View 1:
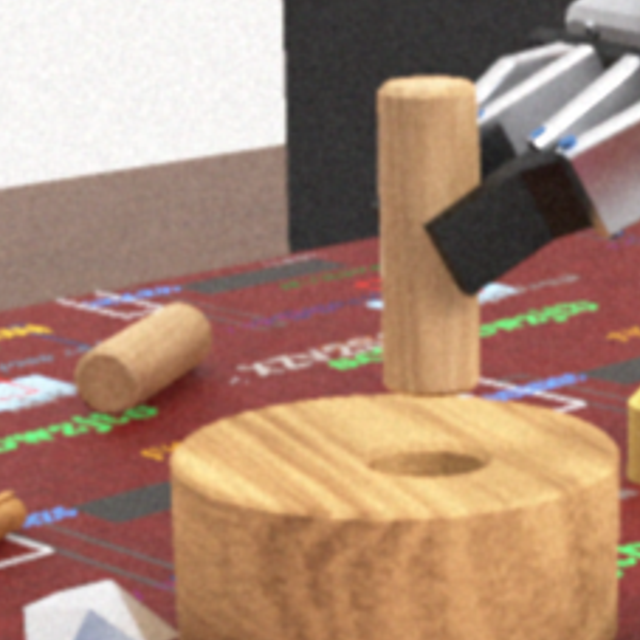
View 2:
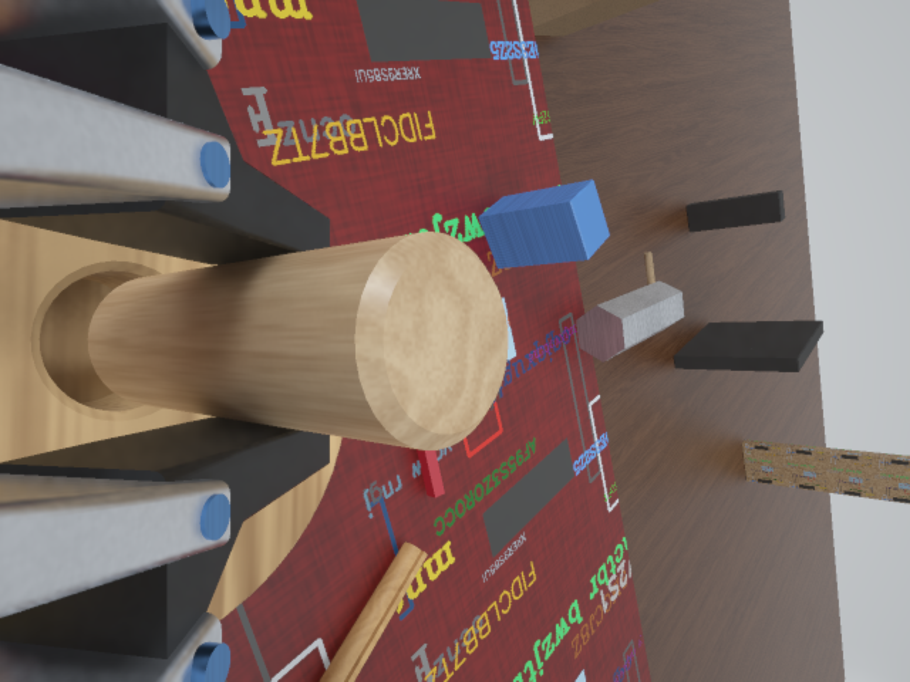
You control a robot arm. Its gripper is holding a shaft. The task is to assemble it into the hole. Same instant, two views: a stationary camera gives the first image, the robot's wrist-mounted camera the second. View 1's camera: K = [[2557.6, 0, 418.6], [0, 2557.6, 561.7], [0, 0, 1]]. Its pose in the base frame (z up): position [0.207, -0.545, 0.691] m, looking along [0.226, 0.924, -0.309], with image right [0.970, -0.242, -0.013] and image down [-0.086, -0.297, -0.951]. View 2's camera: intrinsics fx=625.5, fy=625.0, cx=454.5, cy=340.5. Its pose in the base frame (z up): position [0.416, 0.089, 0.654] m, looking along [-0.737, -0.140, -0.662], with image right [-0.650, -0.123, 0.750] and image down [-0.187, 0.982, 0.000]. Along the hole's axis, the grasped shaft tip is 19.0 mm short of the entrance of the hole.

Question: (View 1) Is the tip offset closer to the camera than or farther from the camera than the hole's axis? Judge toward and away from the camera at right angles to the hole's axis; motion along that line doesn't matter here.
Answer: farther
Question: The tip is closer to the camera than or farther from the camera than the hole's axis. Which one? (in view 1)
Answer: farther
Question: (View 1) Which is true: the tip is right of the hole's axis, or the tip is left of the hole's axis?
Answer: right
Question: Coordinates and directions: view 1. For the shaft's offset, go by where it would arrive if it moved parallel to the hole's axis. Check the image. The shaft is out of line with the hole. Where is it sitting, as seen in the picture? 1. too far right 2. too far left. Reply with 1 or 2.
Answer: 1
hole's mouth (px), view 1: (426, 459)
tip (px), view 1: (431, 387)
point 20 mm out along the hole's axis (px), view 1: (426, 384)
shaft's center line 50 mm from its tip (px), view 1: (429, 195)
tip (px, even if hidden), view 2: (154, 341)
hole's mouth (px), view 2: (124, 341)
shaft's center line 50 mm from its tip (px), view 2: (305, 341)
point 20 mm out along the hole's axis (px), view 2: (164, 341)
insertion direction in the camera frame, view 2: [-0.75, 0.00, 0.66]
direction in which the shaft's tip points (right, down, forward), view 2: [-0.75, 0.00, 0.66]
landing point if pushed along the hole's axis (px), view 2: (116, 341)
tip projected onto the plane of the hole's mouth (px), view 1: (432, 458)
